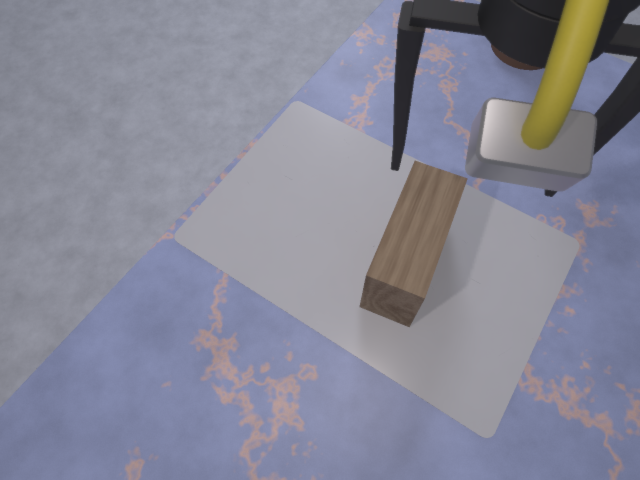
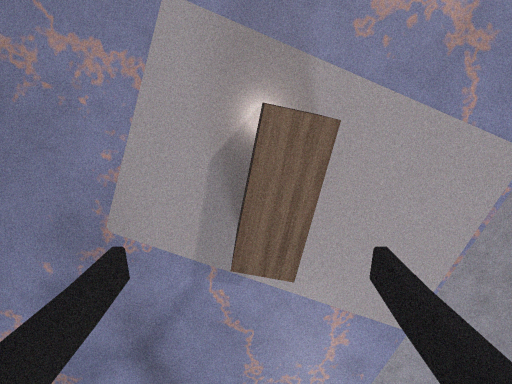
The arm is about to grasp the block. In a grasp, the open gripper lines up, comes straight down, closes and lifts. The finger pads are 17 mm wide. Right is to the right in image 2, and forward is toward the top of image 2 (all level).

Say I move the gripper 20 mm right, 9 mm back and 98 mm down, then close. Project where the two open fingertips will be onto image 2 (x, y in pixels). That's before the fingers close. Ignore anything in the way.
(211, 203) and (347, 203)

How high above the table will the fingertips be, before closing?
79 mm

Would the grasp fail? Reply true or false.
true

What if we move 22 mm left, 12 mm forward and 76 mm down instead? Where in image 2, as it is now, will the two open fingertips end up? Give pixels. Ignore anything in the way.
(141, 185) and (296, 185)

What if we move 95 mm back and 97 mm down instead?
(192, 297) and (313, 297)
